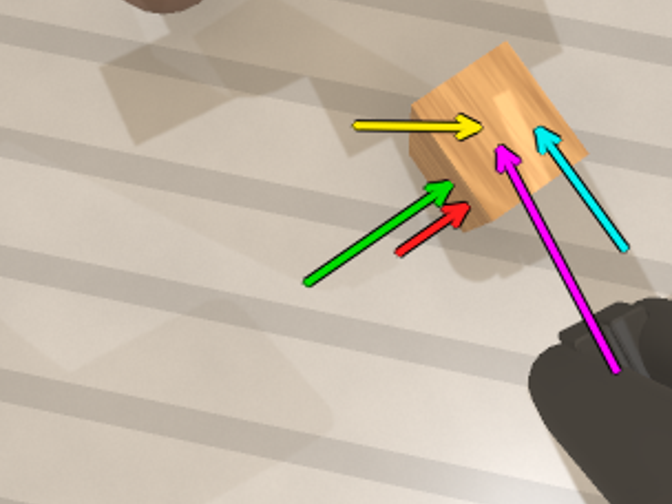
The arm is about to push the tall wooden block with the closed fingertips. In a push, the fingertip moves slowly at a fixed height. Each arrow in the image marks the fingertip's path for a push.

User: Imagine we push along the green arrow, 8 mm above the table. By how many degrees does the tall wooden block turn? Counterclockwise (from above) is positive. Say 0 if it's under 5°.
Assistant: 0
